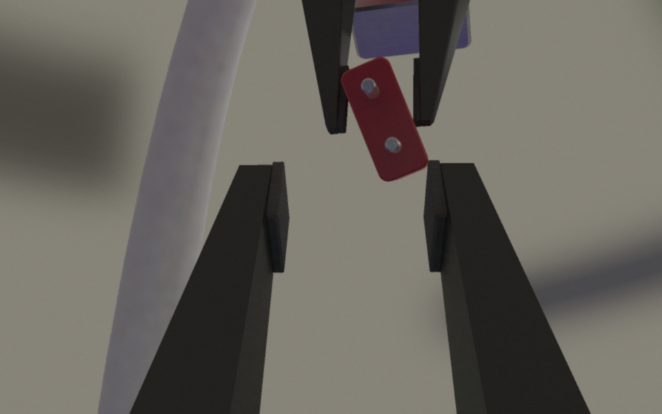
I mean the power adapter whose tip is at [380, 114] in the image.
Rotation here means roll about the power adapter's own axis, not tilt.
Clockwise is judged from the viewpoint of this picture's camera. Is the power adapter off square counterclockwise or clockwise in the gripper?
counterclockwise
